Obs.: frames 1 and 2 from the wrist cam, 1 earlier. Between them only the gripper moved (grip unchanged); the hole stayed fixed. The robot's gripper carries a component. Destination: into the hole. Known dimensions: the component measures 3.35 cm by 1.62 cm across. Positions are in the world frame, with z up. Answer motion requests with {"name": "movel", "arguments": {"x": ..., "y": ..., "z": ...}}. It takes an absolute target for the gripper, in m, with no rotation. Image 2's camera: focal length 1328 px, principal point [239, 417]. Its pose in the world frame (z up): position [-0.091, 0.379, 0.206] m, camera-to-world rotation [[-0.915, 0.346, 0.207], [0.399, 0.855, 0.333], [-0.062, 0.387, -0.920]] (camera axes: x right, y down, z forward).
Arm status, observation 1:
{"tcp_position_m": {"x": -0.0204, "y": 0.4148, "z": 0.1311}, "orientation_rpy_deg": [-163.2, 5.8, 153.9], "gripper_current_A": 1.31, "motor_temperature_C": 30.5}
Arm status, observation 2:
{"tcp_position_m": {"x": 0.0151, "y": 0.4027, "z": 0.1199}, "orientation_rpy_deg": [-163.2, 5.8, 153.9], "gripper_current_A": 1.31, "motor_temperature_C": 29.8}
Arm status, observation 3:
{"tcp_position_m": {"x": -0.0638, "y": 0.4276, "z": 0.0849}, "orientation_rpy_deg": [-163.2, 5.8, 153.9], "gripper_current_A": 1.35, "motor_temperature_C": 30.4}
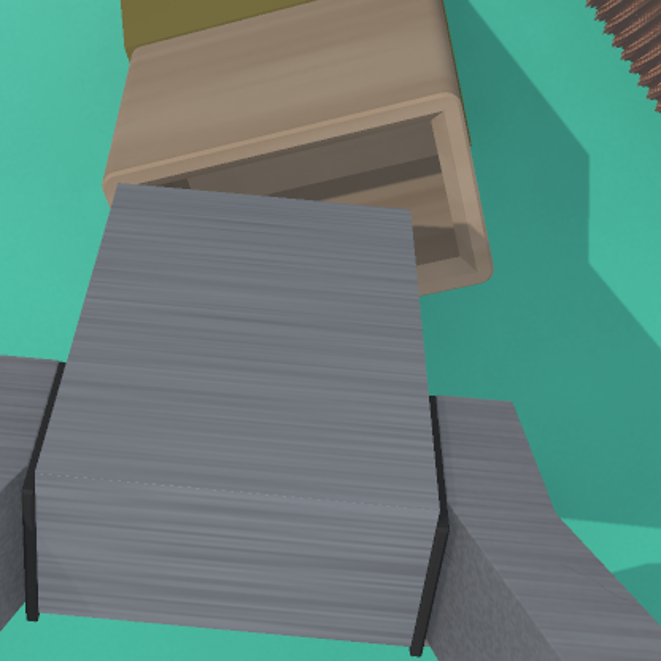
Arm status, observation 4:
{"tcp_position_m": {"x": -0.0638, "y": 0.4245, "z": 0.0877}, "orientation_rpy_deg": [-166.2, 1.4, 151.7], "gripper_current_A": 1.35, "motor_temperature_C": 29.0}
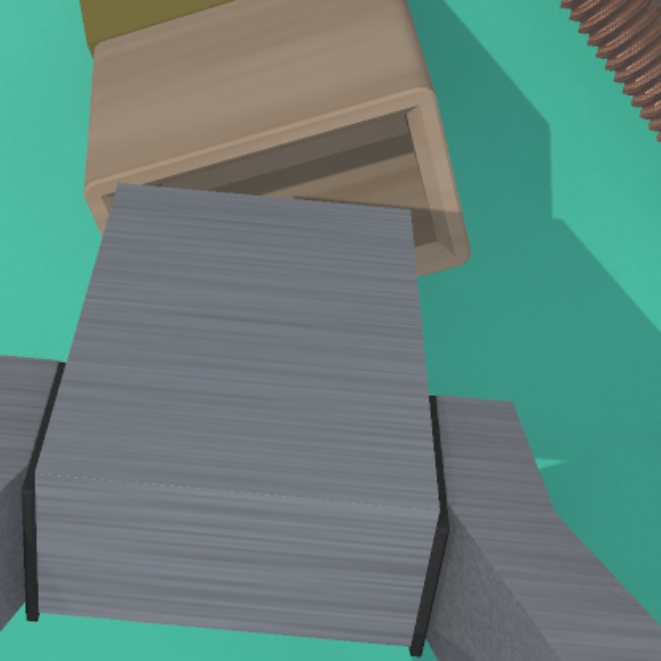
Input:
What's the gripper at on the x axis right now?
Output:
-0.0638

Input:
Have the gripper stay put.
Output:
{"name": "movel", "arguments": {"x": -0.0638, "y": 0.4245, "z": 0.0877}}

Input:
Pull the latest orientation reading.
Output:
[-166.2, 1.4, 151.7]
